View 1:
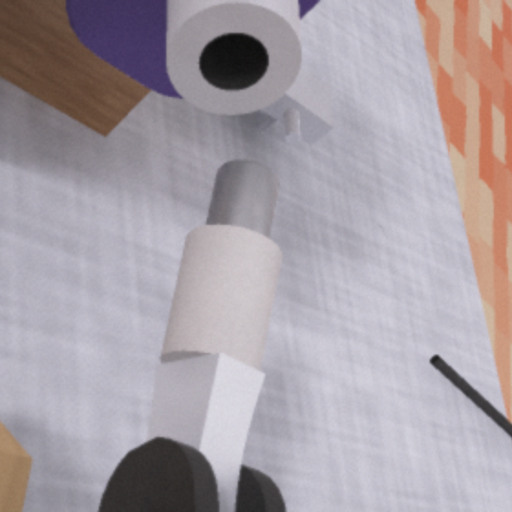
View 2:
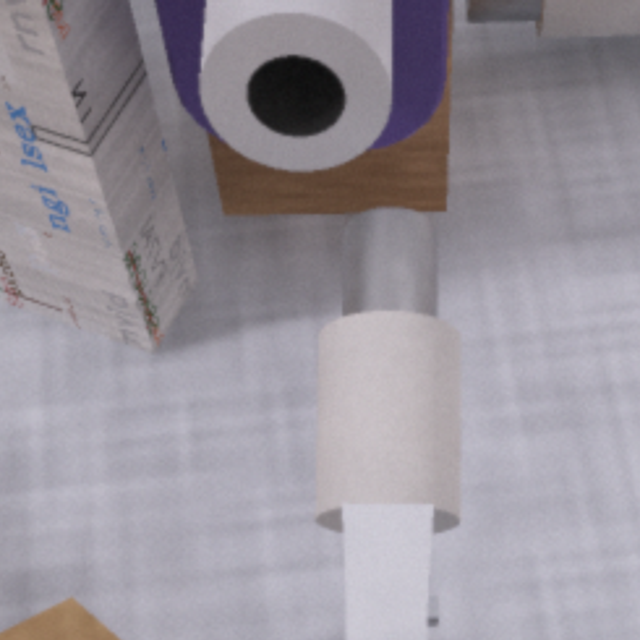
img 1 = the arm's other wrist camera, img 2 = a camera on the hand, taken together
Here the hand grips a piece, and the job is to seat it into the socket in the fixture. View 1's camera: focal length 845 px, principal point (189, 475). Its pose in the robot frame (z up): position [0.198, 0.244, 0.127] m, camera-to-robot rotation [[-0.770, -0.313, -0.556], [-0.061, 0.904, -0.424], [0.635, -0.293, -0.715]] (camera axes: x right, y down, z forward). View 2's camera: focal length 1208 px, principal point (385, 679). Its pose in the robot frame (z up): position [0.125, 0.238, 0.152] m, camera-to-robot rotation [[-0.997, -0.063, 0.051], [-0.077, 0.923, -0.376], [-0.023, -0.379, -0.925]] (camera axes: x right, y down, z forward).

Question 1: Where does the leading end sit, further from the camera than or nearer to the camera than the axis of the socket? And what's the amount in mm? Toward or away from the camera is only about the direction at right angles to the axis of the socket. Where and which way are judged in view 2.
6.8 mm further
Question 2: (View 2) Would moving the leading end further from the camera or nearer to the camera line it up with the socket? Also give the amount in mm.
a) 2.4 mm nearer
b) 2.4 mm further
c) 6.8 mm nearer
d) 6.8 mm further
c
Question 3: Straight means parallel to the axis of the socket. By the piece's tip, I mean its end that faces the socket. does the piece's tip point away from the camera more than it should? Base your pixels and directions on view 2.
no
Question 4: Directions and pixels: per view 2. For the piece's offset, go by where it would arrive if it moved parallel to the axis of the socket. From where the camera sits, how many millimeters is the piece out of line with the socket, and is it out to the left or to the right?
9.9 mm, to the right
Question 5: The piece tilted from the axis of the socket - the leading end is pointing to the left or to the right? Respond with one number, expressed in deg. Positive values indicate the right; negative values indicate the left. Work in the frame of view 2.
0
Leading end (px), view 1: (248, 177)
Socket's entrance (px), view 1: (233, 62)
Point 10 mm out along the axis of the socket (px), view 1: (235, 115)
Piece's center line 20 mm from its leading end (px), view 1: (223, 299)
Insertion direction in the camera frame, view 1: [0.00, -0.93, 0.38]
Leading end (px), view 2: (391, 229)
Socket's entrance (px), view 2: (296, 97)
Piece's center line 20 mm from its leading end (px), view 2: (389, 417)
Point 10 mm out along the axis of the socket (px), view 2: (293, 173)
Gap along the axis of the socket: 10.3 mm
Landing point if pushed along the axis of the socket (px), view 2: (390, 153)
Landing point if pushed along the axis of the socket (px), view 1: (246, 125)
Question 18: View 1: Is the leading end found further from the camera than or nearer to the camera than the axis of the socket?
Further
